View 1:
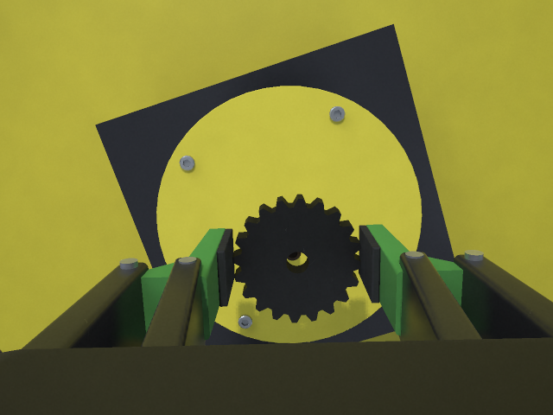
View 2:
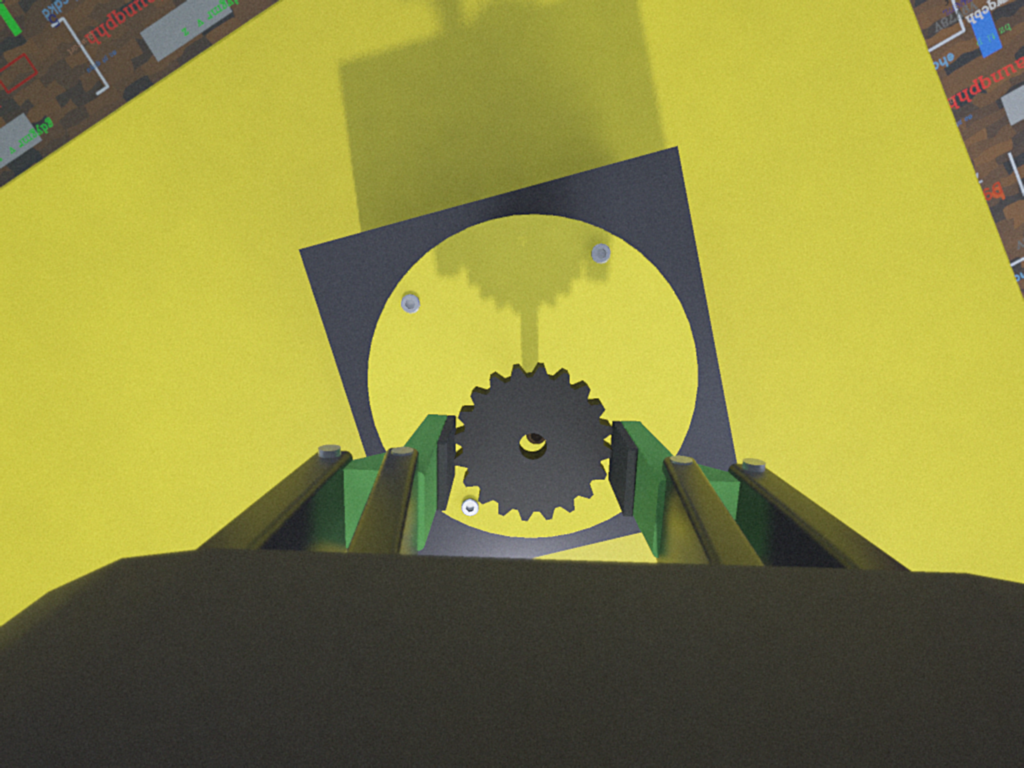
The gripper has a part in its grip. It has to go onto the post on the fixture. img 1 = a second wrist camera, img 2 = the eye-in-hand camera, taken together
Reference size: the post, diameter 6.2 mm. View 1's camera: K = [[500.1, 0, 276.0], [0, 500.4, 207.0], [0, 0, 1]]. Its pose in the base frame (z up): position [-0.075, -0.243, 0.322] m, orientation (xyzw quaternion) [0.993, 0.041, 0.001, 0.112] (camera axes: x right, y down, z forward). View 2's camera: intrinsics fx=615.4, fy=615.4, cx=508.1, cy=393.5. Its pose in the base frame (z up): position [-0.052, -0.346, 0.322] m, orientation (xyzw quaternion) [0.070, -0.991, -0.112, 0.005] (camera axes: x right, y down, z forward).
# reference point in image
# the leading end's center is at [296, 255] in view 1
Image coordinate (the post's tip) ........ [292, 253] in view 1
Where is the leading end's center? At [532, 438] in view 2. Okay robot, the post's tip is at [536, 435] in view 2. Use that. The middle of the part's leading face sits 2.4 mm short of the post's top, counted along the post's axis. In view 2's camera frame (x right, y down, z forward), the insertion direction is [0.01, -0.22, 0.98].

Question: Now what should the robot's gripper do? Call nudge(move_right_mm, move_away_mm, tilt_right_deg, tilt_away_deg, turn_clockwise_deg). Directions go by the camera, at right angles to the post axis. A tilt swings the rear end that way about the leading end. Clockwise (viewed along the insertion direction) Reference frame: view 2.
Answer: nudge(1.3, 0.2, 0, 0, 0)
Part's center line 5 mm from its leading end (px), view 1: [297, 260]
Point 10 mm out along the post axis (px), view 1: [293, 262]
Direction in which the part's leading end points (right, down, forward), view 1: [0.01, -0.22, 0.98]
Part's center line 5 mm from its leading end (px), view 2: [532, 443]
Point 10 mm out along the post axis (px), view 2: [538, 446]
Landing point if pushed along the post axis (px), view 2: [531, 435]
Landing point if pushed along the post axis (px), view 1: [296, 253]
